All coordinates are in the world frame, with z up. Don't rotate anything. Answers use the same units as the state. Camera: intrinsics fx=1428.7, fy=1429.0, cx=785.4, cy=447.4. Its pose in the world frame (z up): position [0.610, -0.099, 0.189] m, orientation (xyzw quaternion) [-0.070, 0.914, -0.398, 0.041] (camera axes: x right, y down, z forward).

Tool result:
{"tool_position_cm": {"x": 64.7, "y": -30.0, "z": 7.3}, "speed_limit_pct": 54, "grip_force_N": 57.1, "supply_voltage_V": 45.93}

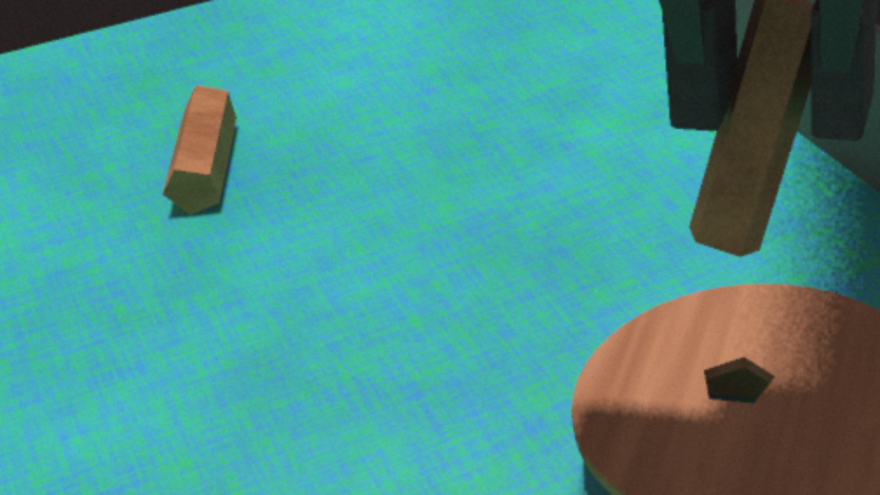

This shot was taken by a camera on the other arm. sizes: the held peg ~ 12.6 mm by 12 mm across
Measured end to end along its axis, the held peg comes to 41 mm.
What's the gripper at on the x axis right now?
64.7
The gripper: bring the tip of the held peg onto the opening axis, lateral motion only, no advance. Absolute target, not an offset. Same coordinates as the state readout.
{"x": 64.8, "y": -30.9, "z": 7.3}
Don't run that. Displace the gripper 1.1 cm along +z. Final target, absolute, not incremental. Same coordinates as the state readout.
{"x": 64.7, "y": -30.0, "z": 8.4}
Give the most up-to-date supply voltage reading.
45.93 V
